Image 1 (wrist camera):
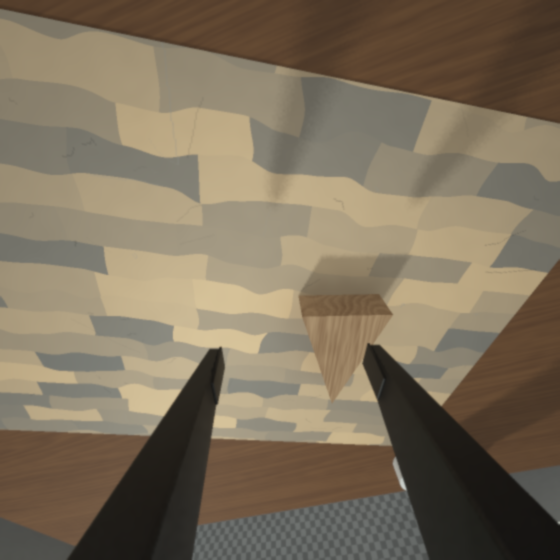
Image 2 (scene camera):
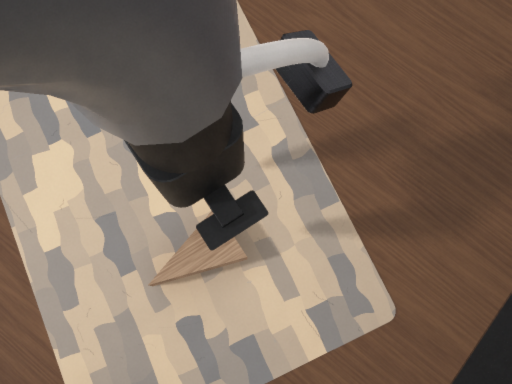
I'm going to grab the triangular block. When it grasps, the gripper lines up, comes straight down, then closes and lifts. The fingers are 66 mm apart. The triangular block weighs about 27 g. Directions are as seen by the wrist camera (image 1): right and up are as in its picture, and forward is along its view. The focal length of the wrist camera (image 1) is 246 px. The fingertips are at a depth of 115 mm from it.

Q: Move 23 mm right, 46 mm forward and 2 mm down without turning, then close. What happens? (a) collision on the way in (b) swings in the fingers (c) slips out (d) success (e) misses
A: d

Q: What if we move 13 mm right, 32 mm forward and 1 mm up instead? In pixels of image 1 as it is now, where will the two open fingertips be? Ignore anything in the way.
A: (258, 338) and (368, 336)

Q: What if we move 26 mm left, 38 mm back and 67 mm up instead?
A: (112, 179) and (324, 179)

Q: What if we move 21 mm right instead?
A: (269, 356) and (409, 353)

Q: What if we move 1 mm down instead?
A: (223, 358) and (364, 354)

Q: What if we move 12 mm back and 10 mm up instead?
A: (217, 340) and (373, 337)

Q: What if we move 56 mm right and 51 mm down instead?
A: (344, 467) and (483, 462)

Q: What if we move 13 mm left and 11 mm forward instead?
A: (202, 350) and (331, 347)
